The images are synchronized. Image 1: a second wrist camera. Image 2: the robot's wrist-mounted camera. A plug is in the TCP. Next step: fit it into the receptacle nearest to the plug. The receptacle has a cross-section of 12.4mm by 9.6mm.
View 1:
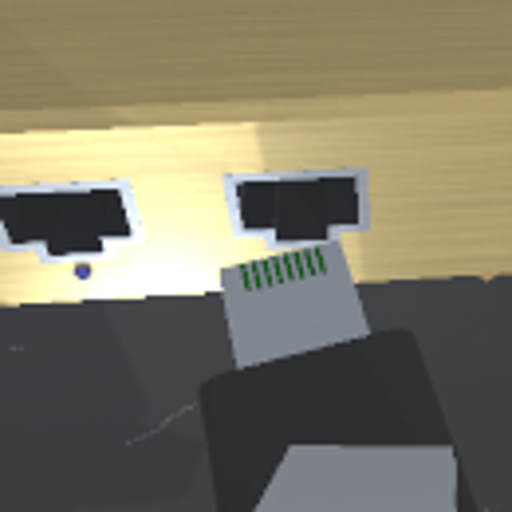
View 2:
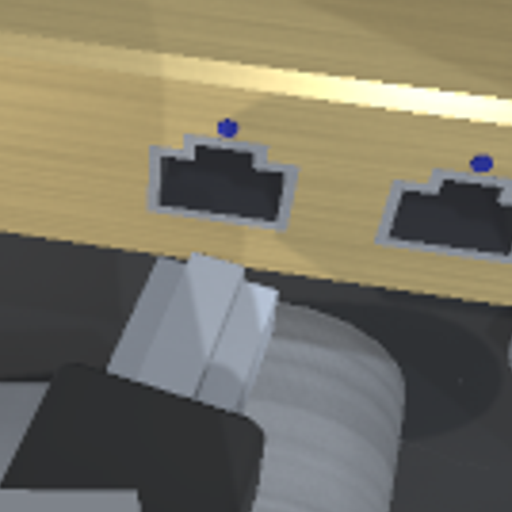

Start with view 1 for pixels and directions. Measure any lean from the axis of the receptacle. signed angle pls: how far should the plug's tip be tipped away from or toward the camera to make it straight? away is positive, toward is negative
-4.4°
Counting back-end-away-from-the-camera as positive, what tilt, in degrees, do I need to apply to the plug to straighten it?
4.4 degrees
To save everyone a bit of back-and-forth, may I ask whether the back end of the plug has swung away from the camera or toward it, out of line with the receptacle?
Toward
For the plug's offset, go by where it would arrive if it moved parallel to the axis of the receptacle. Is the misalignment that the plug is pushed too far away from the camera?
No
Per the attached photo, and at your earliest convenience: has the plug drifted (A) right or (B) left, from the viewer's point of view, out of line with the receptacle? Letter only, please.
B
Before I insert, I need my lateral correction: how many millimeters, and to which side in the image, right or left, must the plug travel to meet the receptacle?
1.4 mm, right
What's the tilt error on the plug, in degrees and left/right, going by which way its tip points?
11.0° left
